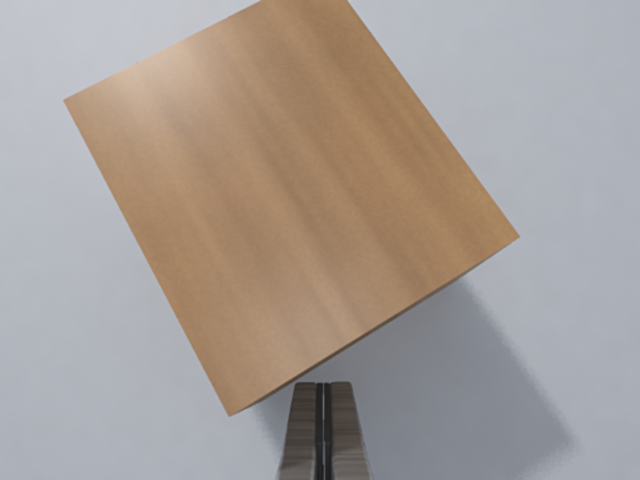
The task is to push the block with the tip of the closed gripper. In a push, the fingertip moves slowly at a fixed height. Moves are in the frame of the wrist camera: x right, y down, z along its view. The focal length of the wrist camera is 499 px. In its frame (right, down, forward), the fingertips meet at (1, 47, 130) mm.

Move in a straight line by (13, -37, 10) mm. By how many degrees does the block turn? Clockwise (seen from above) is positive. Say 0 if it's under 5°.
-16

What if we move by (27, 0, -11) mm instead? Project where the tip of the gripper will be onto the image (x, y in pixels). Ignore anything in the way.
(439, 436)

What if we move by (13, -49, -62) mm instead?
(420, 219)
